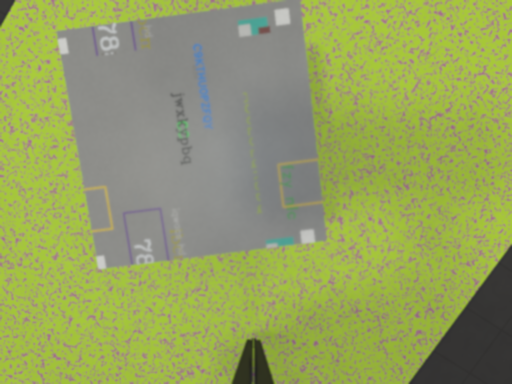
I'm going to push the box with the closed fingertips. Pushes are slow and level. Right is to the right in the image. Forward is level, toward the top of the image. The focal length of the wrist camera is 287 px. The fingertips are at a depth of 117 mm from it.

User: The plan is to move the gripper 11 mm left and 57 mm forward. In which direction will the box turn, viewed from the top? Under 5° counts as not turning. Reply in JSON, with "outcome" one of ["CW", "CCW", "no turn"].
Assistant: {"outcome": "no turn"}

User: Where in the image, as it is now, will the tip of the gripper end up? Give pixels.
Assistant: [225, 207]

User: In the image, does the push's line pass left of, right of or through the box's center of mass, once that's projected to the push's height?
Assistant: Through it
